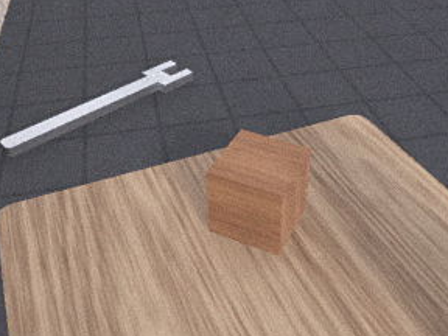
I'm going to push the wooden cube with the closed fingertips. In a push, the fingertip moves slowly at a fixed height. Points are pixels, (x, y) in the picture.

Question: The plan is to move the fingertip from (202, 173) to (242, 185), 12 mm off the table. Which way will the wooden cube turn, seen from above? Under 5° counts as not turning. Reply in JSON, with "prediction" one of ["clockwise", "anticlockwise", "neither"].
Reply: {"prediction": "clockwise"}
